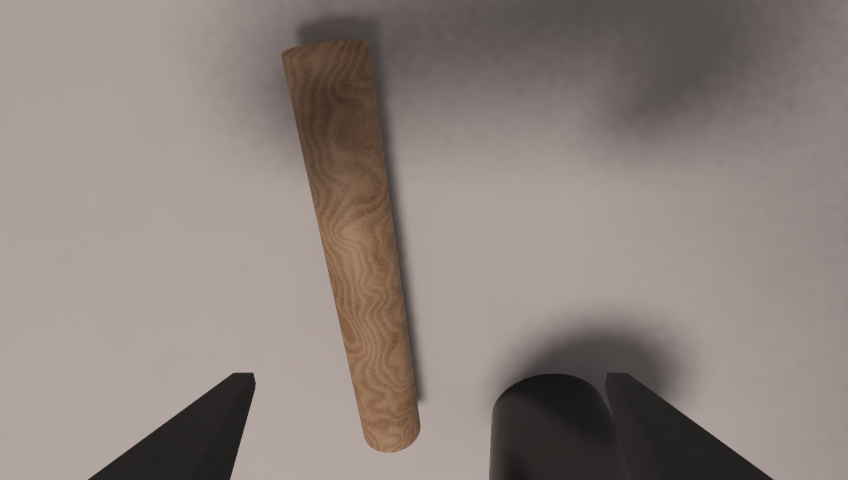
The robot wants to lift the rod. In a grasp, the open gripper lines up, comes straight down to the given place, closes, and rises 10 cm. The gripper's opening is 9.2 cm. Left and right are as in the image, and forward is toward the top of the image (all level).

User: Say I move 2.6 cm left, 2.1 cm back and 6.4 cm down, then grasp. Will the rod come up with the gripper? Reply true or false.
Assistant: false
